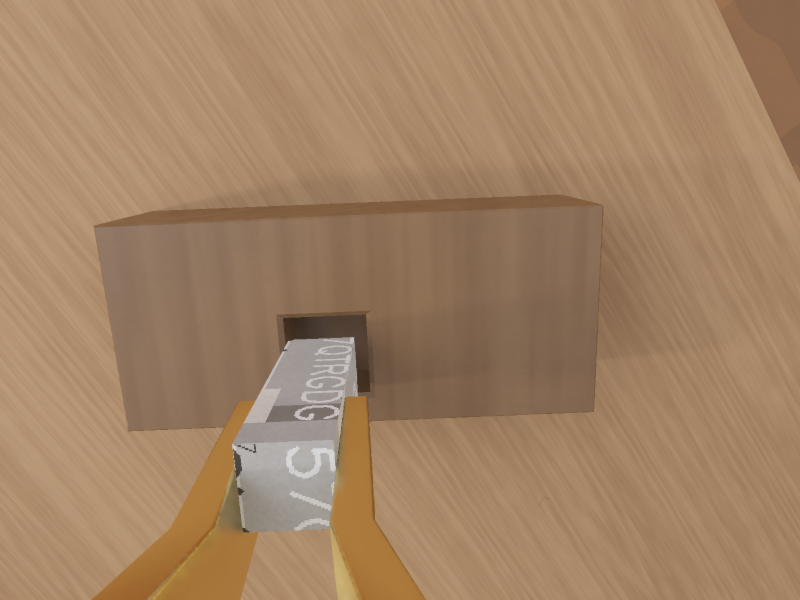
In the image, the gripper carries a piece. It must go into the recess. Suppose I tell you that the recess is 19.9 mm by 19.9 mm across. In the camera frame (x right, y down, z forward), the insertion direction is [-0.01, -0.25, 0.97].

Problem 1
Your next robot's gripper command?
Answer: It's lined up and straight, so slide it straight in.
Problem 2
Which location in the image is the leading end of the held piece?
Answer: [324, 369]
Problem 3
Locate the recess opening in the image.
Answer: [326, 357]
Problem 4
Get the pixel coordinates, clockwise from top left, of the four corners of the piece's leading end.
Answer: [288, 339], [354, 337], [358, 397], [294, 400]
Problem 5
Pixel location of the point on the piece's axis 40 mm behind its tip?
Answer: [297, 455]
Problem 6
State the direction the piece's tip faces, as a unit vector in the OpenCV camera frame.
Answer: [-0.01, -0.25, 0.97]
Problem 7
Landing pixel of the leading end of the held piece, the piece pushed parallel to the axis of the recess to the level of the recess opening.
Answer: [326, 360]
